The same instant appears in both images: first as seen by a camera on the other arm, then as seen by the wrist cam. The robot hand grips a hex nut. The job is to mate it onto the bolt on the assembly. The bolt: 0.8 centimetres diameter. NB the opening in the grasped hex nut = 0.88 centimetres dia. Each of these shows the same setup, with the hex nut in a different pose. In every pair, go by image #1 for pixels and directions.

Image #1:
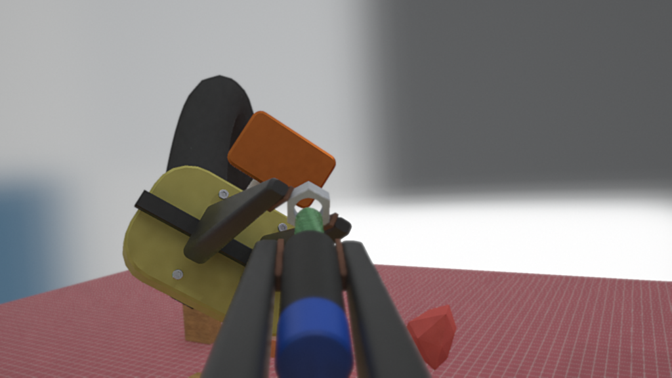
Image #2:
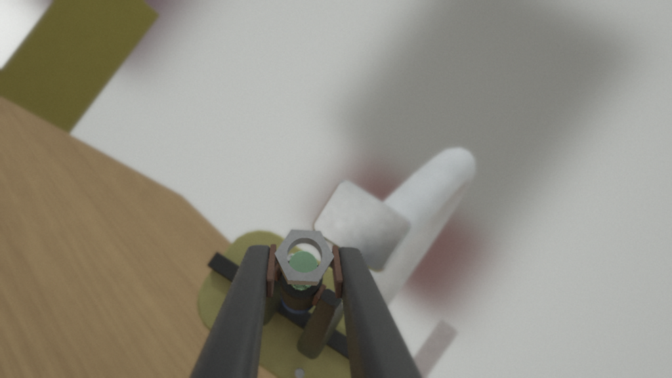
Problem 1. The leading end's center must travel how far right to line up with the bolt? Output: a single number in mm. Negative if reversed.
0

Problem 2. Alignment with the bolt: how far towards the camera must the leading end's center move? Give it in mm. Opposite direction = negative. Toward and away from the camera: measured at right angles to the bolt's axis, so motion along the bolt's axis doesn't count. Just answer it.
0

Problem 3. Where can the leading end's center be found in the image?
(308, 211)

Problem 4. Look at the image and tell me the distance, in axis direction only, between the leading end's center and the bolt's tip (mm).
6 mm

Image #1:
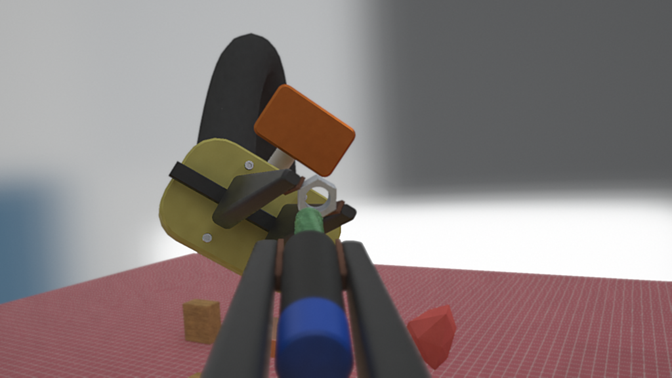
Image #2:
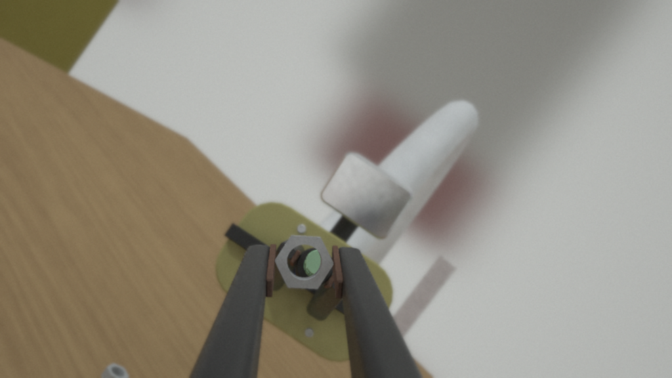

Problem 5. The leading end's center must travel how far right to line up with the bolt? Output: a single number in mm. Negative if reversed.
-3

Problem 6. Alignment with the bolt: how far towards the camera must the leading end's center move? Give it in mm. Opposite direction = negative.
4

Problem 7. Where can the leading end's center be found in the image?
(317, 199)

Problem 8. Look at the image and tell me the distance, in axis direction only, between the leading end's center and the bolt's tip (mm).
27 mm
